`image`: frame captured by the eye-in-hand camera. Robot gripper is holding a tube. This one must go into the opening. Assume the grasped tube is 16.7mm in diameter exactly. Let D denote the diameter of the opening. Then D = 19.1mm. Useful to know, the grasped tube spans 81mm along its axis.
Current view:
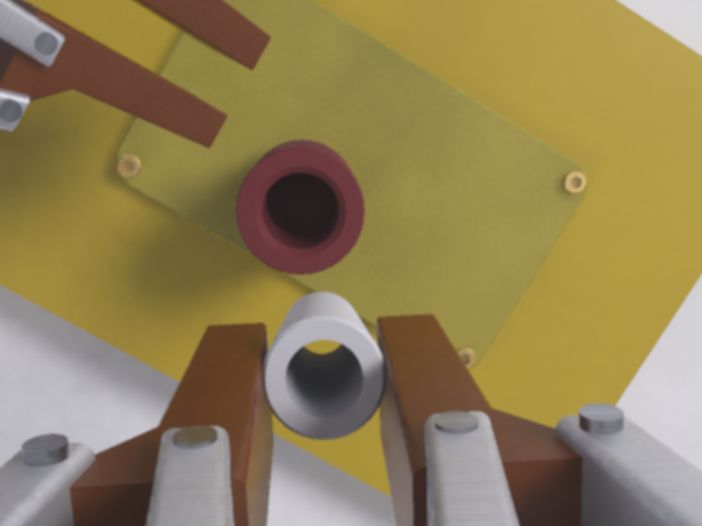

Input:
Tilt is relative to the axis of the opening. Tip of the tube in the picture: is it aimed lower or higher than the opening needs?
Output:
lower
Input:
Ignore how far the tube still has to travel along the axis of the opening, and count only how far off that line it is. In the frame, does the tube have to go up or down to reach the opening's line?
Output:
It has to go up in the frame.
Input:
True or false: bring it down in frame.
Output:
False
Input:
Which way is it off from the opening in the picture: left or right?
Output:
Right
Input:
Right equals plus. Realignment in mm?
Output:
-5 mm
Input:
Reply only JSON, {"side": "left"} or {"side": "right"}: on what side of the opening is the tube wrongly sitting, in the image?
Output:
{"side": "right"}
